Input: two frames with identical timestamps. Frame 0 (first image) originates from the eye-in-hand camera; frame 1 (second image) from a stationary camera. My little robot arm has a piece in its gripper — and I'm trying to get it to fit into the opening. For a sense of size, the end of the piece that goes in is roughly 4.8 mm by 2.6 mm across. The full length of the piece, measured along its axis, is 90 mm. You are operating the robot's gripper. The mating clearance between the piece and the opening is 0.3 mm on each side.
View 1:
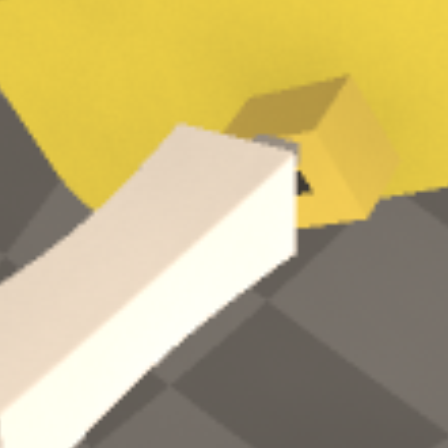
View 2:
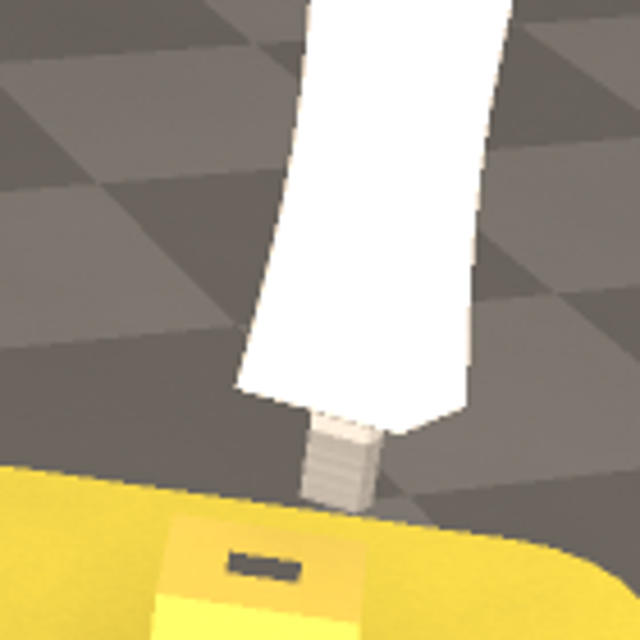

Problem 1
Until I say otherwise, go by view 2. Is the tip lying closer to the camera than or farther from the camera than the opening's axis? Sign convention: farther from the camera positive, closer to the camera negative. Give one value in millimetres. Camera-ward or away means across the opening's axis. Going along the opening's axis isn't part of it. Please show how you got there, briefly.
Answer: View 2: tip at (335, 502), opening at (264, 567)
View 1: tip at (279, 148), opening at (287, 184)
Let g be the gap along the axis, d the offset away from view 2's camera, and s the offset to the right in view 2
s ≈ 4.7 mm
In view 2 it looks 5.7 mm out along the axis: 0.87 g + 0.49 d - 0.01 s = 5.7
In view 1 it looks -2.8 mm across the axis (right is positive): -0.81 d + 0.58 s = -2.8
Solving: g = 2.8 mm, d = 6.8 mm
=> 6.8

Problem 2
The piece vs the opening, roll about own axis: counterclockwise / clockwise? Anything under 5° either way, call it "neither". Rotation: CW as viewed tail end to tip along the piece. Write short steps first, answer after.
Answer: Across its tip, its midline runs from (307, 493) to (364, 510)
Matched to the opening, that would run from (303, 497) to (367, 507)
So it's rolled about 24° clockwise
=> Clockwise

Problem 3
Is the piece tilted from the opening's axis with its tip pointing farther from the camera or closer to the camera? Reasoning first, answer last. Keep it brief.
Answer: If it were straight, the piece would be seen about 62° from end-on
It's seen about 73° from end-on
Its tail end leans 73 - 62 = 11° farther from the camera, so its tip points closer to the camera
=> Closer

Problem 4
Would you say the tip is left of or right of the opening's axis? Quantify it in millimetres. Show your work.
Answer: Tip at (335, 502), opening at (264, 567)
Gap along the axis ≈ 2.8 mm
Pushed straight in, it lands at (331, 533)
Its miss has a component of 62.5 px right
Scale that way ≈ 13.34 px/mm
Offset = 62.5 / 13.34 = 4.7 mm
=> Right, 4.7 mm

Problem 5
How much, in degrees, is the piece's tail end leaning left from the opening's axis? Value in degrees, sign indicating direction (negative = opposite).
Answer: -1
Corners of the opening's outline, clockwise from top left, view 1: (261, 176), (299, 170), (313, 192), (275, 198)
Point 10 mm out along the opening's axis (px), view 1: (244, 246)
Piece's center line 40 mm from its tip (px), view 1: (33, 363)
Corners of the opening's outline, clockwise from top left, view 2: (229, 551), (301, 562), (299, 583), (225, 572)
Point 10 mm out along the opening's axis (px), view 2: (278, 450)
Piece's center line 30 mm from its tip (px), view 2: (392, 121)
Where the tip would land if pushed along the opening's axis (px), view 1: (291, 131)

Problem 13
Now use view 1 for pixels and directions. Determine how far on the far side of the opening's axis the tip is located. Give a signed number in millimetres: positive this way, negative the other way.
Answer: -7.8
